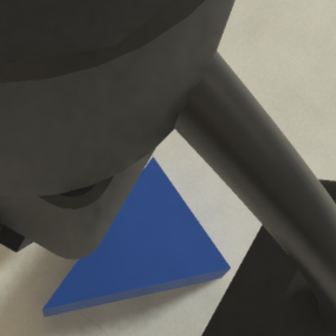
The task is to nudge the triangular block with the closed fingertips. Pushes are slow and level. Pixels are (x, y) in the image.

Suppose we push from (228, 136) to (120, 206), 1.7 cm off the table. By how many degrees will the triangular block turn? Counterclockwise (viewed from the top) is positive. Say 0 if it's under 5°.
38
